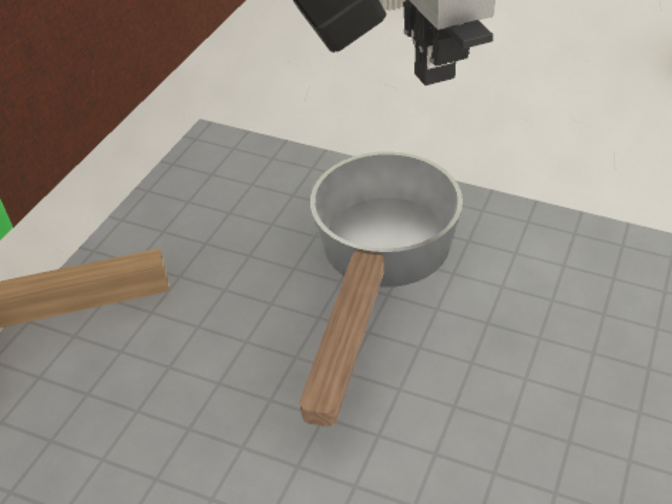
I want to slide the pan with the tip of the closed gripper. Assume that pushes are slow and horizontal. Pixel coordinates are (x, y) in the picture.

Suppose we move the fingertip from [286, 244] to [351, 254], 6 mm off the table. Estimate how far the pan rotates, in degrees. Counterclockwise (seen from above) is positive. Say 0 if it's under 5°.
17
